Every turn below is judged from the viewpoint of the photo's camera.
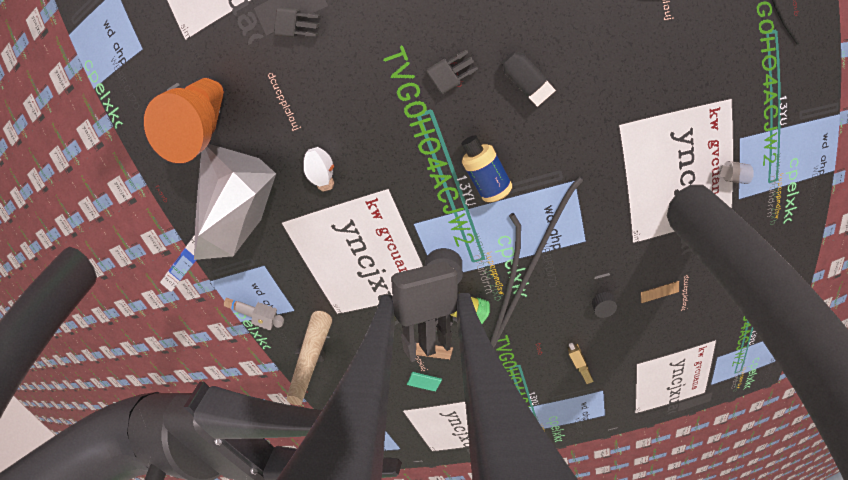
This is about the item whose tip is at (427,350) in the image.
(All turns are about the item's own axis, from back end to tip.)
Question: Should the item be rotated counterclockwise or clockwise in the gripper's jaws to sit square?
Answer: Clockwise
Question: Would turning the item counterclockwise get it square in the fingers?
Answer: No
